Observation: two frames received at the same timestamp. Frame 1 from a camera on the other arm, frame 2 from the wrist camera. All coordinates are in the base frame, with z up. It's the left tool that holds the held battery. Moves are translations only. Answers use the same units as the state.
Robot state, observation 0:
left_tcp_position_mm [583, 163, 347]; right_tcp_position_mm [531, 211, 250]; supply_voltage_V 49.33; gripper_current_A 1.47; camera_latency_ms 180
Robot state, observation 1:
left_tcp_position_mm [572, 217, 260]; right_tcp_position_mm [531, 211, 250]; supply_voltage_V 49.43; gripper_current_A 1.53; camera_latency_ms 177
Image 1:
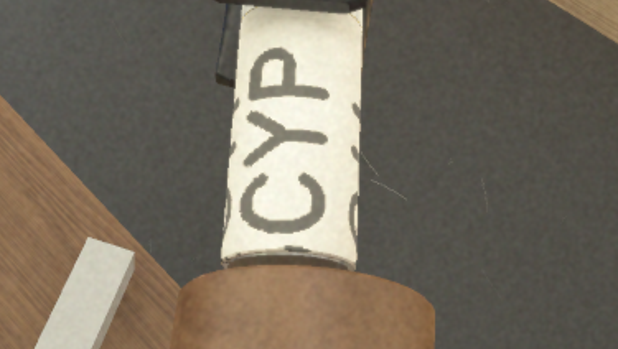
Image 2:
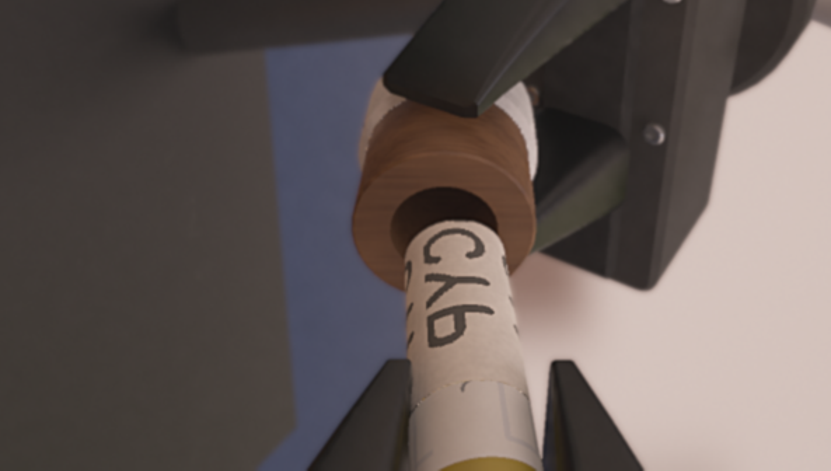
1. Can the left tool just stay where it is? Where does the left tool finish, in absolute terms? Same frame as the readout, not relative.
[572, 217, 260]
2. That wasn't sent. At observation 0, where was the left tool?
[583, 163, 347]
